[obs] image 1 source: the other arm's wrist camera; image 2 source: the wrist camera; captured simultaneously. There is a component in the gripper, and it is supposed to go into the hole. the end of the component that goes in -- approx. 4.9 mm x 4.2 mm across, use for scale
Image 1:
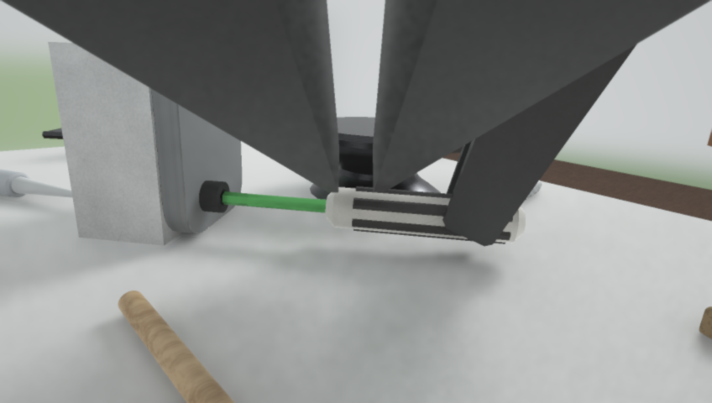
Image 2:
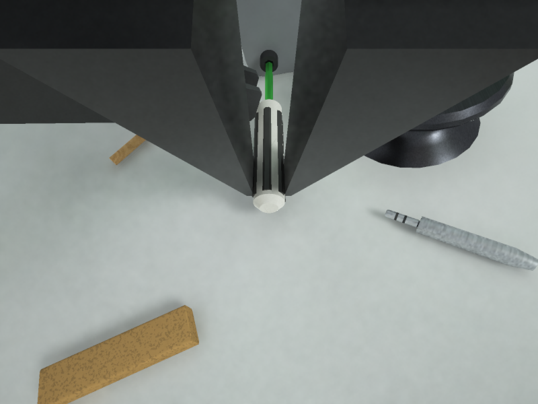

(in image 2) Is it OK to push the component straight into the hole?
No. Roll the component 12° counterclockwise, as seen from its rear end. Then slide it straight in.
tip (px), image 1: [224, 197]
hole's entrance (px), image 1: [223, 197]
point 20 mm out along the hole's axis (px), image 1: [275, 201]
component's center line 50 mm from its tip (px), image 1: [357, 208]
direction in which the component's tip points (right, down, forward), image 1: [-0.99, -0.08, 0.12]
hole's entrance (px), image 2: [269, 64]
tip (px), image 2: [269, 65]
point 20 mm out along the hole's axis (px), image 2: [269, 84]
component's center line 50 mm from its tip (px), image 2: [269, 119]
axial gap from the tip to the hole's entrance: 0 mm
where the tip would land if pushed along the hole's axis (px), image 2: [269, 64]
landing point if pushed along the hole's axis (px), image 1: [223, 197]
